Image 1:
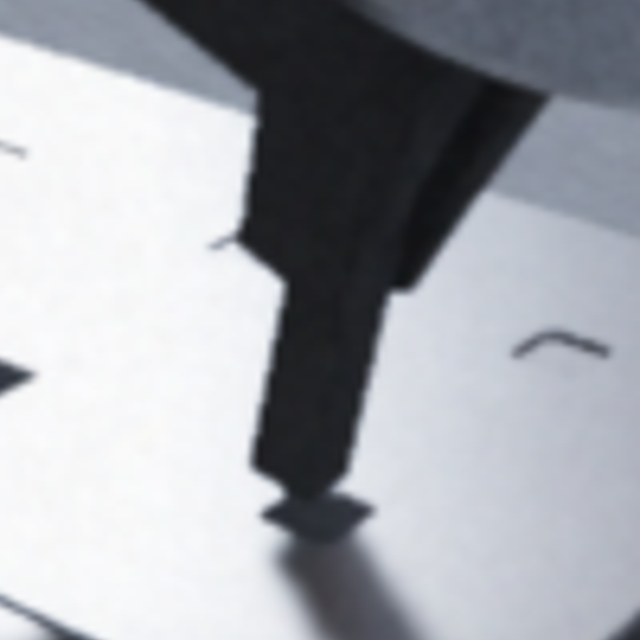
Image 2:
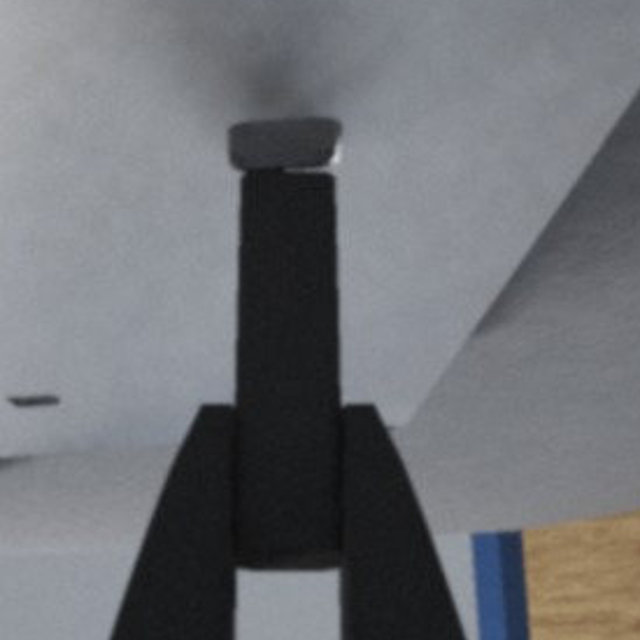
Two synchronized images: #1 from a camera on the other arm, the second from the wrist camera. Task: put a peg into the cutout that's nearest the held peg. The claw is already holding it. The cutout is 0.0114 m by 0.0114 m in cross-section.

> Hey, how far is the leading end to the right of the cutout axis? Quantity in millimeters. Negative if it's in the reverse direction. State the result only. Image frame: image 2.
0.0

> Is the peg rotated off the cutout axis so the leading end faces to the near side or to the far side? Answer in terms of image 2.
Far side

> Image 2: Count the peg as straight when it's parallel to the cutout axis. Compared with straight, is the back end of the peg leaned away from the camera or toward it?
Toward the camera

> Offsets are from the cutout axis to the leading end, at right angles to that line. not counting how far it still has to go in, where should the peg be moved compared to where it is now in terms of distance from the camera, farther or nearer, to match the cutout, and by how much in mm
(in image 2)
nearer, 3.0 mm

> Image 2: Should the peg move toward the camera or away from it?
toward

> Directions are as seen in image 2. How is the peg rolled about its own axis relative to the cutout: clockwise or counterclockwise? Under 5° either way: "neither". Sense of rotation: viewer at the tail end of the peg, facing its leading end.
neither

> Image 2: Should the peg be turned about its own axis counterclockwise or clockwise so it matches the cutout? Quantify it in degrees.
0°

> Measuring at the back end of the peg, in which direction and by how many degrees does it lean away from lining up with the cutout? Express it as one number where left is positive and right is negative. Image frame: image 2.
+4°
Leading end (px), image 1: [297, 472]
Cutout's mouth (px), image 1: [317, 512]
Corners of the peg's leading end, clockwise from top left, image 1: [239, 467], [291, 440], [354, 477], [304, 505]
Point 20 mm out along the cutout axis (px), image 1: [318, 366]
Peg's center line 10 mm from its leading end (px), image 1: [312, 403]
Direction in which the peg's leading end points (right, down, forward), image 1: [-0.25, 0.82, 0.52]
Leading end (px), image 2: [288, 196]
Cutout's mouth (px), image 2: [284, 146]
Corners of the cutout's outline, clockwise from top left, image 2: [227, 124], [340, 117], [334, 166], [232, 172]
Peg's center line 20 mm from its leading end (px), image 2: [288, 367]
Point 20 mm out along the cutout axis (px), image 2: [297, 326]
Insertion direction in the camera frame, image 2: [-0.07, -0.99, 0.13]
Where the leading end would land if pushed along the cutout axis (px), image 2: [285, 158]
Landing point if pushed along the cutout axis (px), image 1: [297, 504]
